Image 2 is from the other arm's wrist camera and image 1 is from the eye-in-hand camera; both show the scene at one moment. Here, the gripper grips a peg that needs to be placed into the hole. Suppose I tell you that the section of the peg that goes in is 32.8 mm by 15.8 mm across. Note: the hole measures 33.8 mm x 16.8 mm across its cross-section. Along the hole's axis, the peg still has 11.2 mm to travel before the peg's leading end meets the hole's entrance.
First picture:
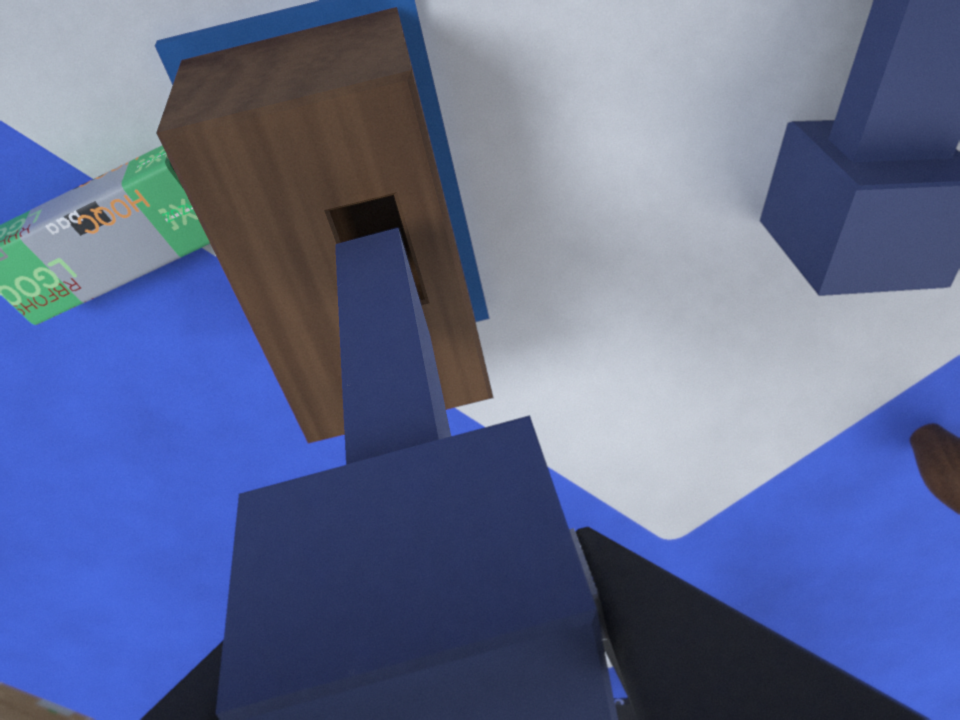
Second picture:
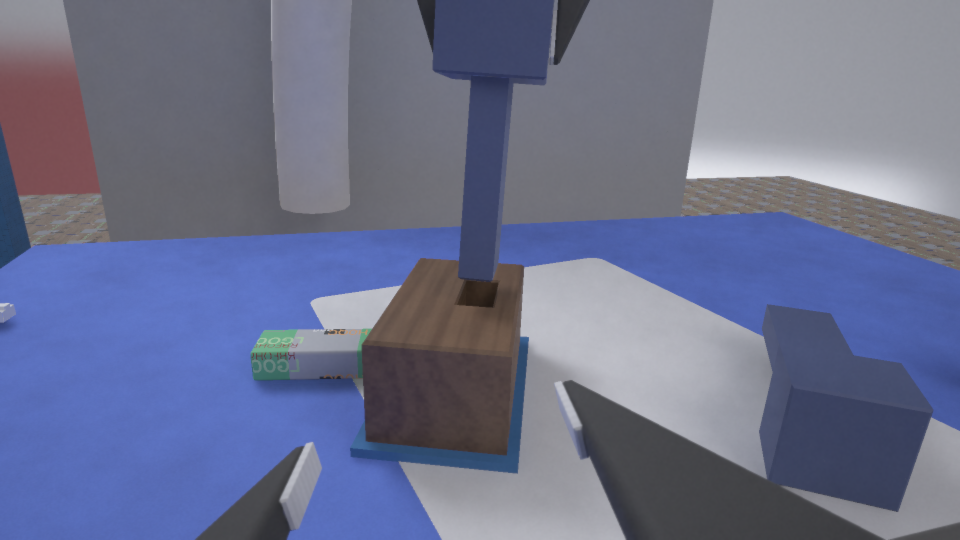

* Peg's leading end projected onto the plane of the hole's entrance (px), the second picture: [478, 293]
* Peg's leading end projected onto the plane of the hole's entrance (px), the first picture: [382, 265]

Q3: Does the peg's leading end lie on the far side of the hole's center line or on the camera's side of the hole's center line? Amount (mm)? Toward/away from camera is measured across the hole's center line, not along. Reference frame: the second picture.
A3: Camera's side, 2.2 mm
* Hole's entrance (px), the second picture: [478, 291]
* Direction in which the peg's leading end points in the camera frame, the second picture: [-0.07, 0.96, 0.26]
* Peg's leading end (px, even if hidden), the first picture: [384, 289]

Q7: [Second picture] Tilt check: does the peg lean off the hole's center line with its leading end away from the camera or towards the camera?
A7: Towards
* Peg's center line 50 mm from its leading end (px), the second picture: [487, 166]
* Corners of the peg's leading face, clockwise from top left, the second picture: [469, 262], [495, 265], [489, 282], [460, 279]

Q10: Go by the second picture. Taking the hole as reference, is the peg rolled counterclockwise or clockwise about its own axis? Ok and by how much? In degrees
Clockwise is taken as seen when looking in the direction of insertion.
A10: 0.0 degrees
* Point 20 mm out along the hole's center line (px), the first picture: [384, 303]
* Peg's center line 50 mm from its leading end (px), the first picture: [401, 409]
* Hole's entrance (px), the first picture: [379, 259]
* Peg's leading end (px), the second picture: [479, 272]
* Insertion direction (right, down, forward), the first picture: [-0.16, -0.64, 0.75]
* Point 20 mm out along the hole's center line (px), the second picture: [480, 253]

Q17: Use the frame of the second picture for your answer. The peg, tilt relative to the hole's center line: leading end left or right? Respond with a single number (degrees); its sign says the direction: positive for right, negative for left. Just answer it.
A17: -2.4

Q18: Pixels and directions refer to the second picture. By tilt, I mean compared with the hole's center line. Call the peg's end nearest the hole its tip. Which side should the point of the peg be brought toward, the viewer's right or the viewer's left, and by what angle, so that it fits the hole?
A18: The viewer's right, 2.4°
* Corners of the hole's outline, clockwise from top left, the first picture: [329, 212], [394, 196], [425, 301], [366, 315]
